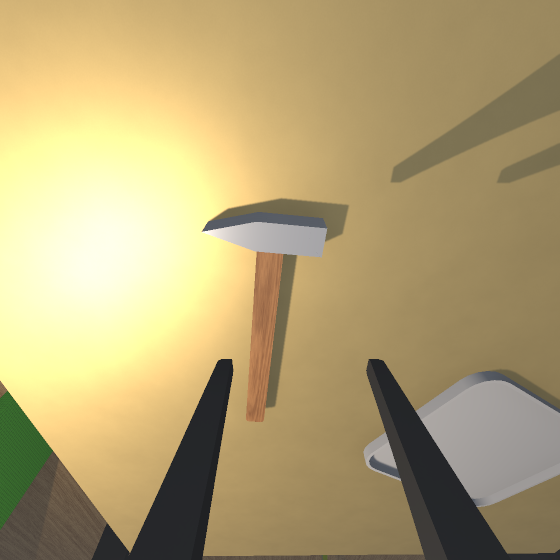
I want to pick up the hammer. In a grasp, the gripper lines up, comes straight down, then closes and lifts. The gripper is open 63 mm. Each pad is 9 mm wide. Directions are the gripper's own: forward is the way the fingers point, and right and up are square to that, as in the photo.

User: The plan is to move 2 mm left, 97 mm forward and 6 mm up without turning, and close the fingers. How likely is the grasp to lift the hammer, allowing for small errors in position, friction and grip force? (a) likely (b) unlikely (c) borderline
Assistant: b

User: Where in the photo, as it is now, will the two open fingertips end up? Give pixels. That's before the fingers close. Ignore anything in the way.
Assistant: (246, 260) and (330, 260)

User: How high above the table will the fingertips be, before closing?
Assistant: 30 mm

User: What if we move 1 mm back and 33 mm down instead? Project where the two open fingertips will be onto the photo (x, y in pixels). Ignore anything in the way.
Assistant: (237, 410) and (357, 410)

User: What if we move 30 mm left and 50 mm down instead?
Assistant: (185, 428) and (299, 428)
